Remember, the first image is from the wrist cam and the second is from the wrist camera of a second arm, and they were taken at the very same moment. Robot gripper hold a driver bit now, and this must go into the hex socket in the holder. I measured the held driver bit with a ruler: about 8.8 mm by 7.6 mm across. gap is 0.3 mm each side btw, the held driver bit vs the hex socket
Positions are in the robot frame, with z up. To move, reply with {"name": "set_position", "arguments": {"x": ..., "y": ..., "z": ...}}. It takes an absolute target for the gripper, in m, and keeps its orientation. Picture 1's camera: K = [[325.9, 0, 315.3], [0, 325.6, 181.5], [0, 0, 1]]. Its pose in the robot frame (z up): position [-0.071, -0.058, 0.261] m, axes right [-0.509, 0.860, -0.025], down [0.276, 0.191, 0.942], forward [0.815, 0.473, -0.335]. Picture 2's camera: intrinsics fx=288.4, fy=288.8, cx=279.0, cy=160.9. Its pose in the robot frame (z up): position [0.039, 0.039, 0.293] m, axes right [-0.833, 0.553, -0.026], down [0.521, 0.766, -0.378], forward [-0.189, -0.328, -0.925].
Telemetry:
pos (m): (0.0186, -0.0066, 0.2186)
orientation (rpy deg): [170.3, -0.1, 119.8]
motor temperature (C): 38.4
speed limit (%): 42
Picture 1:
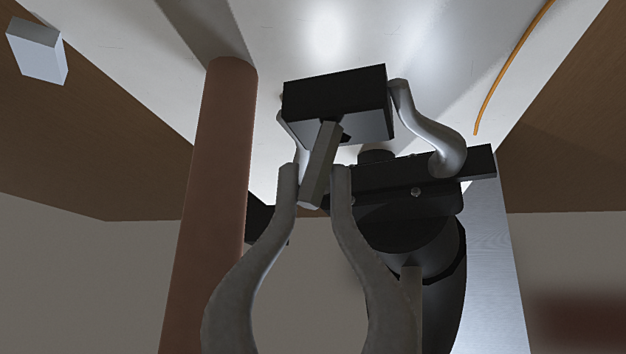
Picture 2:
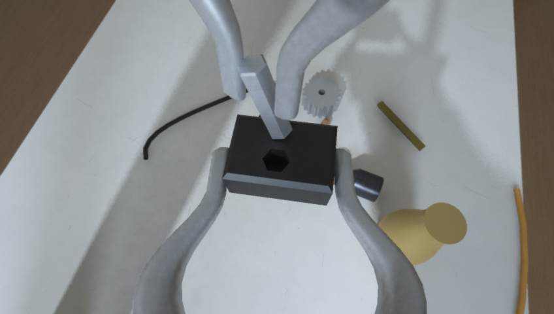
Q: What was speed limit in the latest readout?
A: 42%

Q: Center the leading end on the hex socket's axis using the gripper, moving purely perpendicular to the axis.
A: {"name": "set_position", "arguments": {"x": 0.0260, "y": 0.0016, "z": 0.2189}}
